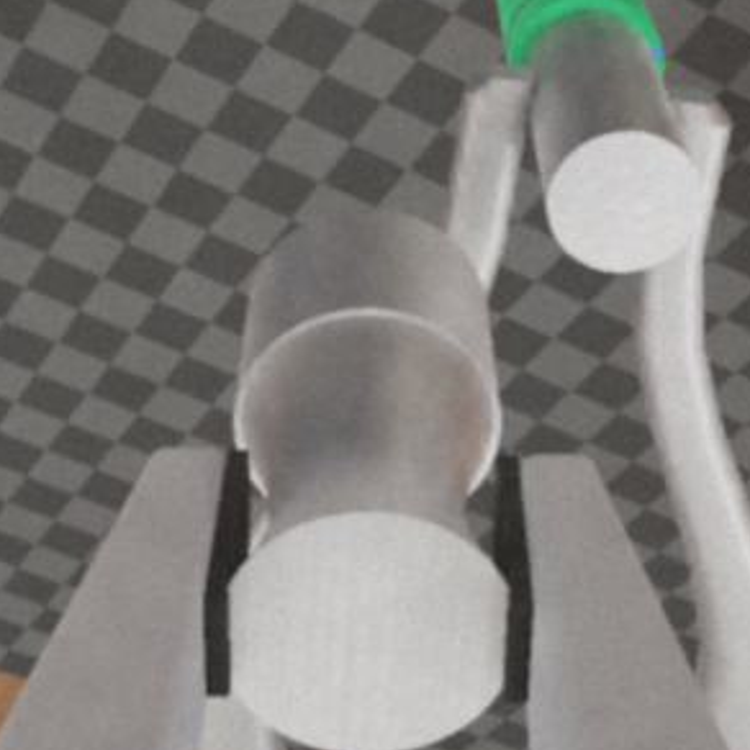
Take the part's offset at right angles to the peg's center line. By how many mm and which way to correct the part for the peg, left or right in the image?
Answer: 26.0 mm right
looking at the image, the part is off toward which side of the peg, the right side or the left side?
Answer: the left side
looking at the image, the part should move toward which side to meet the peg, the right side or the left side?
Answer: the right side
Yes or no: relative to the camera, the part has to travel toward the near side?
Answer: Yes
